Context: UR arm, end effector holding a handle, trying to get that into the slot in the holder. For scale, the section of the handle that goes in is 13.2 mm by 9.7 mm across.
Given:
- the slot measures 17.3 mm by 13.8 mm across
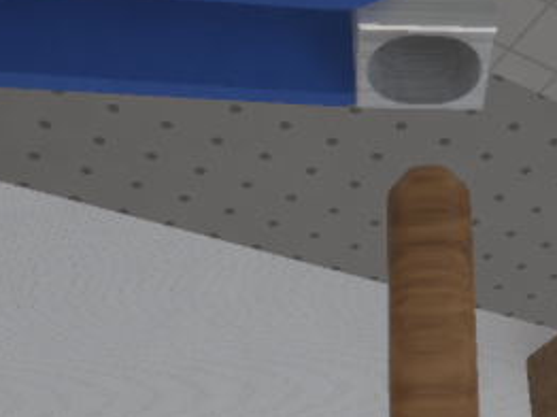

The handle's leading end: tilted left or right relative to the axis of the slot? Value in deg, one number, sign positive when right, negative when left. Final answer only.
2
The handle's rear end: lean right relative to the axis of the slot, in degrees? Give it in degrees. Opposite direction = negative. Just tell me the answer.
-2
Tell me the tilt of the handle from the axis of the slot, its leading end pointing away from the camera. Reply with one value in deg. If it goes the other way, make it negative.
5
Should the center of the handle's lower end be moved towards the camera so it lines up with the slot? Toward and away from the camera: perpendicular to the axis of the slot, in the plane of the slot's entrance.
yes
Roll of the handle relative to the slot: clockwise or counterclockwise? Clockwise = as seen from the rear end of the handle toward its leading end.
counterclockwise
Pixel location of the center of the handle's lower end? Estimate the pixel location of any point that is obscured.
[428, 178]
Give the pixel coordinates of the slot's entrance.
[424, 71]
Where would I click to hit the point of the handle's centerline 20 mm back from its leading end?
[431, 286]
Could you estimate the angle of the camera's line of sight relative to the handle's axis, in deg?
49
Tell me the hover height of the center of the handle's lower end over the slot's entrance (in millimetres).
9.8
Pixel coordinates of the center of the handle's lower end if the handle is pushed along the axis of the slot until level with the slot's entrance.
[424, 124]
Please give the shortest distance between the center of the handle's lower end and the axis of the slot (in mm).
11.6
